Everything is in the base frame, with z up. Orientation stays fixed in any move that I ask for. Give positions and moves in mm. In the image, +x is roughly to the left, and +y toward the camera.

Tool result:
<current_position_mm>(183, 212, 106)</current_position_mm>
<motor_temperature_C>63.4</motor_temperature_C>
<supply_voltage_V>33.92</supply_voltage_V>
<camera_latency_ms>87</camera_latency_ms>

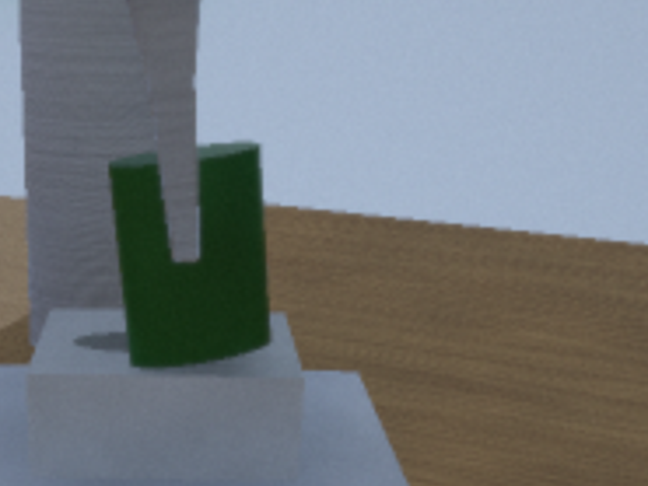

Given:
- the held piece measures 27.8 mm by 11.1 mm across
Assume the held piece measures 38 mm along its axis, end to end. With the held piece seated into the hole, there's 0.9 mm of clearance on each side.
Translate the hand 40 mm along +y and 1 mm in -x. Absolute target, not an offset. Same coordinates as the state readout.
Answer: (182, 252, 106)
